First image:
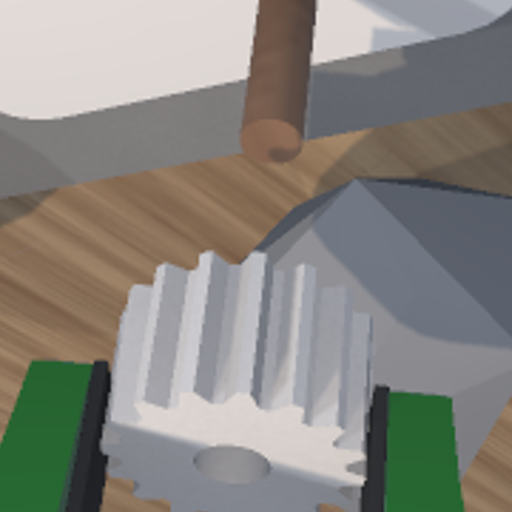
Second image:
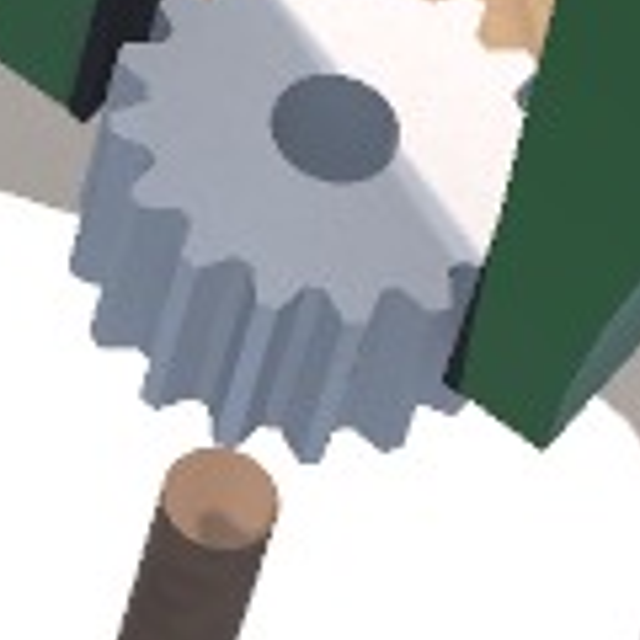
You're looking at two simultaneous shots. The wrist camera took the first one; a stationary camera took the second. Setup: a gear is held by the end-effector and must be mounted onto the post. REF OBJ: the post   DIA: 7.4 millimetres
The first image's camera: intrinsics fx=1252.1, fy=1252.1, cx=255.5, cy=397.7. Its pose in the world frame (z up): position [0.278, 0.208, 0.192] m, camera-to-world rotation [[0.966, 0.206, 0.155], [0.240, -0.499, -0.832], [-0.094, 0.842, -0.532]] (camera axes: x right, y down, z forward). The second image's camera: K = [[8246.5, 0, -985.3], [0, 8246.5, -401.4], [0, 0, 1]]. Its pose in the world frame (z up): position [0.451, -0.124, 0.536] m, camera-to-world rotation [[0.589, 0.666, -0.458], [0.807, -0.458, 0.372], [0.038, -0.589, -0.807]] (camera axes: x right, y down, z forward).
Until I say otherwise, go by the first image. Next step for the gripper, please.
It's lined up and straight, so slide it straight on.
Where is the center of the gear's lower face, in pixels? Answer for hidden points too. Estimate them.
x=248, y=331
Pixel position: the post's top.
x=271, y=142
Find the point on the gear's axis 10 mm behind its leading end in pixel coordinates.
x=238, y=412
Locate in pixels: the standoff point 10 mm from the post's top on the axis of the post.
x=263, y=207
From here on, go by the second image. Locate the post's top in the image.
x=220, y=497
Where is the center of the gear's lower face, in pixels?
x=289, y=272
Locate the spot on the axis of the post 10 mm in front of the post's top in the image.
x=246, y=416
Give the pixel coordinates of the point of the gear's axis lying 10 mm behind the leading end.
x=317, y=183
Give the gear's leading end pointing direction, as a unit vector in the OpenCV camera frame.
[-0.04, 0.59, 0.81]
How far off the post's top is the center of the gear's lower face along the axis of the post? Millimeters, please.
27.0 mm
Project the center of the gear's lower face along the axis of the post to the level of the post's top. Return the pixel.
x=219, y=497
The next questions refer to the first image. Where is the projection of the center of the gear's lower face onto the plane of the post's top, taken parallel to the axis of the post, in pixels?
x=270, y=142
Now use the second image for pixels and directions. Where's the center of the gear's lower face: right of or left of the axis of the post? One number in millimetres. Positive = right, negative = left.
-0.1
